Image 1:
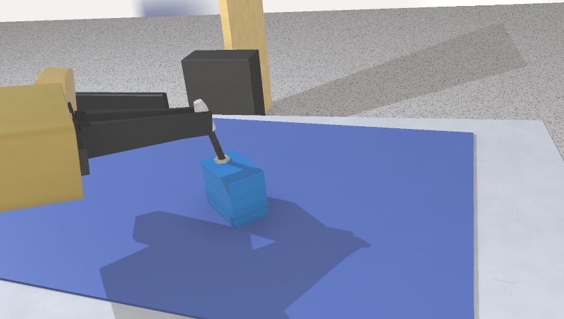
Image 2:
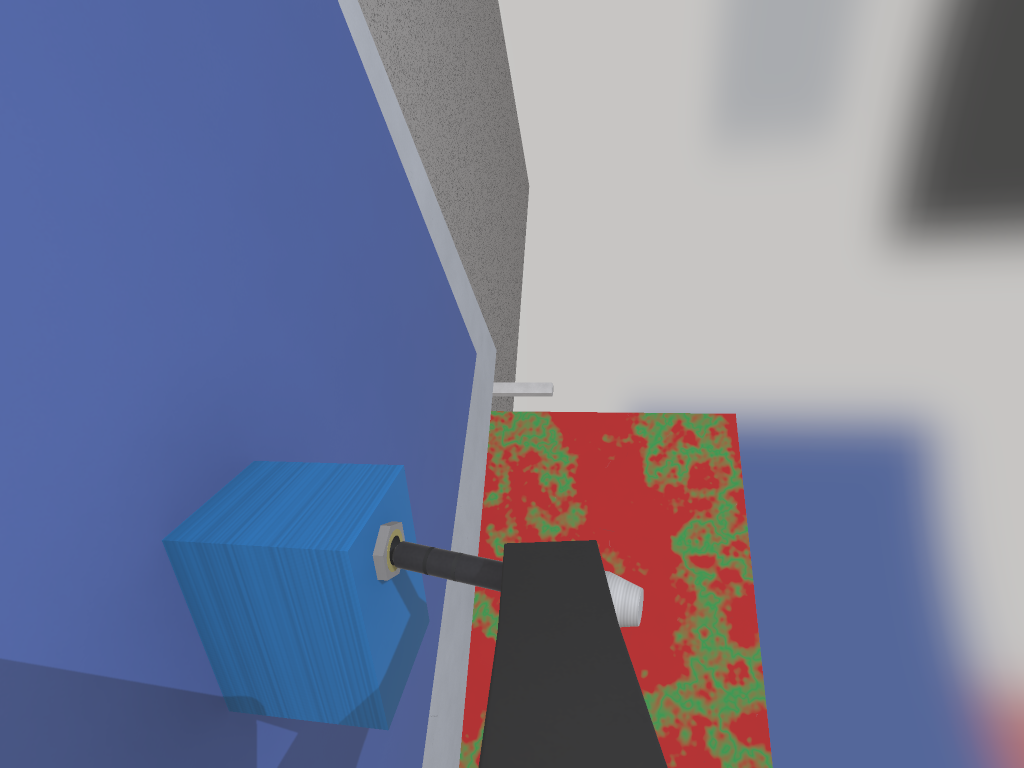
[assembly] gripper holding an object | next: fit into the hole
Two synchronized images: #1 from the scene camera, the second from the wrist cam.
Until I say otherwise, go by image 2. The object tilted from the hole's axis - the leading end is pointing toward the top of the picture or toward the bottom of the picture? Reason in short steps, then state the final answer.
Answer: Leading end at [397, 553]
50 mm back along its center line: [599, 598]
If it were straight, that would be at [605, 566]
The difference has a component of 31.1 px toward the bottom of the picture
At about 4.87 px/mm, that's 31.1 / 4.87 = 6.4 mm
Its back end leans asin(6.4 / 50) = 7° that way, so its leading end points toward the top of the picture
=> Up

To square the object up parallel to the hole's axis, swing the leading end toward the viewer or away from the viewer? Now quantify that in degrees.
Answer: Toward, 11 degrees
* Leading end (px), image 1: [221, 157]
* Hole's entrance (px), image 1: [221, 157]
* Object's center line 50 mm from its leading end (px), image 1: [201, 109]
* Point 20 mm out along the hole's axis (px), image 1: [218, 137]
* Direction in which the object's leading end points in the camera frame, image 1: [0.28, 0.80, 0.53]
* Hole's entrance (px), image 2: [395, 550]
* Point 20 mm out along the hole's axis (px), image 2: [474, 554]
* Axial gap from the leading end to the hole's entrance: 0.6 mm
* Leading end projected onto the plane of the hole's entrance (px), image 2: [395, 553]
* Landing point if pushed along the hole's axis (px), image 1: [221, 158]
